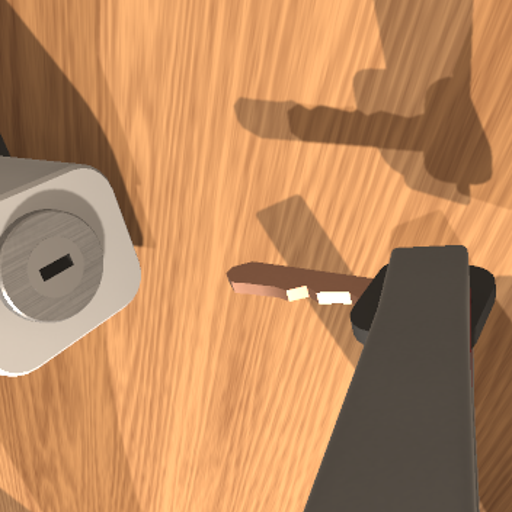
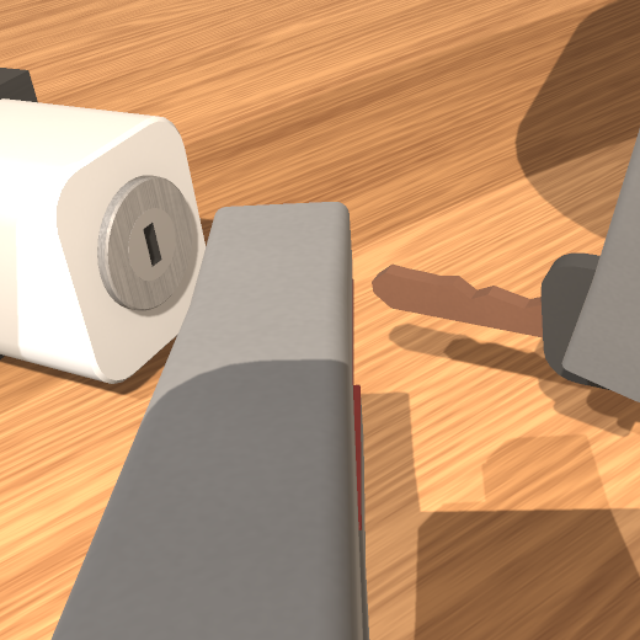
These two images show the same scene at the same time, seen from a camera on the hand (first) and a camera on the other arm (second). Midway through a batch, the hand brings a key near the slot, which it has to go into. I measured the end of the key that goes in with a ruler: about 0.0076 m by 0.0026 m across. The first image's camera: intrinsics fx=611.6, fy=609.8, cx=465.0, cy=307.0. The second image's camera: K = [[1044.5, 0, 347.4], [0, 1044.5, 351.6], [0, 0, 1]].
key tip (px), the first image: (231, 275)
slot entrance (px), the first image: (56, 267)
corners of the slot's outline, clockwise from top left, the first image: (38, 270), (69, 253), (74, 264), (44, 282)
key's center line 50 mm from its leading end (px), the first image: (469, 311)
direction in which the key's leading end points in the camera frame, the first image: [-0.95, -0.14, 0.27]
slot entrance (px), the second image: (152, 244)
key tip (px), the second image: (375, 283)
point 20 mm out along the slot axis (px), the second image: (241, 261)
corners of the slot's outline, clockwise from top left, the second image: (142, 229), (152, 221), (161, 259), (152, 267)
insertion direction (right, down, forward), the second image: [-0.87, -0.19, 0.45]
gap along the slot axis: 44.9 mm
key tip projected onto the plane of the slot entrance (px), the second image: (165, 244)
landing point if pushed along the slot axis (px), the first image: (57, 249)

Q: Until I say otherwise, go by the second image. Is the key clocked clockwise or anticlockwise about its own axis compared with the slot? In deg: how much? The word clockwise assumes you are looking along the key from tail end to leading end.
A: anticlockwise, 5°

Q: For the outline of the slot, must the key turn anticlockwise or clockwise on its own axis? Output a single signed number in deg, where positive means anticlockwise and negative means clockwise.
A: -5

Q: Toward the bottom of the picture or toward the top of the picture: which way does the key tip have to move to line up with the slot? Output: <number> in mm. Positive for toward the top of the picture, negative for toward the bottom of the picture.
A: -0.5

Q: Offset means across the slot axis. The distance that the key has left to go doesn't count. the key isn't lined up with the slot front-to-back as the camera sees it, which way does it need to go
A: forward, toward the camera
